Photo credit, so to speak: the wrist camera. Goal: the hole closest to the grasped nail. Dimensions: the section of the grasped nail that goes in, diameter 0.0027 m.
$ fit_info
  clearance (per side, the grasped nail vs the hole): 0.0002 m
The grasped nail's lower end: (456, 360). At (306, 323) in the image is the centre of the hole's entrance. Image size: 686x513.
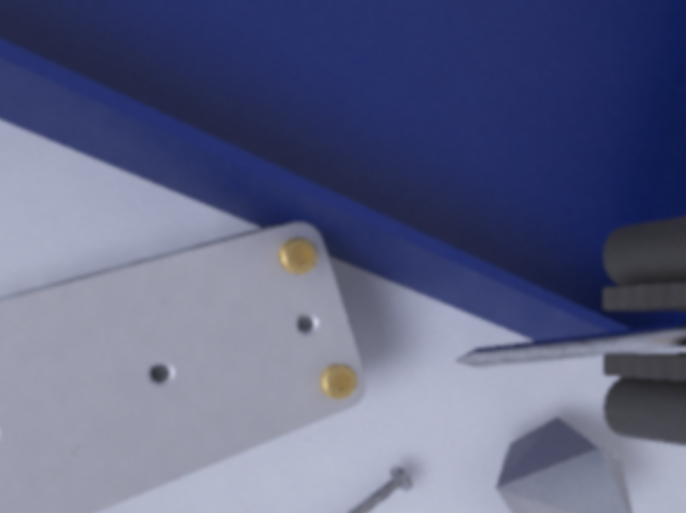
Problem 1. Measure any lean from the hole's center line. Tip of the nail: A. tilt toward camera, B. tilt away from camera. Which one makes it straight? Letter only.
B
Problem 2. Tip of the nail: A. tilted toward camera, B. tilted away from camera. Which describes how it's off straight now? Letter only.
A
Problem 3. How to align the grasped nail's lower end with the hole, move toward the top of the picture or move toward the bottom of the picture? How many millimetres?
Up, 5.2 mm
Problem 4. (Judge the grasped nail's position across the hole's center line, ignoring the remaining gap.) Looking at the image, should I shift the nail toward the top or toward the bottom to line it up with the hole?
Shift it toward the top of the image.
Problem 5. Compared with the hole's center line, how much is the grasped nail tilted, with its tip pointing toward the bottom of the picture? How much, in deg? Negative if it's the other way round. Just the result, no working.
+6
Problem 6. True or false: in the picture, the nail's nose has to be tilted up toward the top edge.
True
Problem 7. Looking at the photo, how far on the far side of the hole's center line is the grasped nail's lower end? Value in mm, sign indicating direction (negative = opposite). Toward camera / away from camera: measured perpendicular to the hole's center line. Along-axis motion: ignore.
-5.5
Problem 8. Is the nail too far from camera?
No
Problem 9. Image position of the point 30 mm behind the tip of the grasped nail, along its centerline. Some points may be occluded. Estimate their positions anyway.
(640, 340)
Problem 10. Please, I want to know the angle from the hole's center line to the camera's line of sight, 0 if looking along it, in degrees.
24 degrees
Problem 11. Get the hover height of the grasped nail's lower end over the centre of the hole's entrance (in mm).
57.2 mm
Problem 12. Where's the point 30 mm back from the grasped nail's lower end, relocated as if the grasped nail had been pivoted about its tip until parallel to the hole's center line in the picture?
(604, 366)
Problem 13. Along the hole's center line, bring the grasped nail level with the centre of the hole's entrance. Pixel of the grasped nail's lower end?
(275, 353)
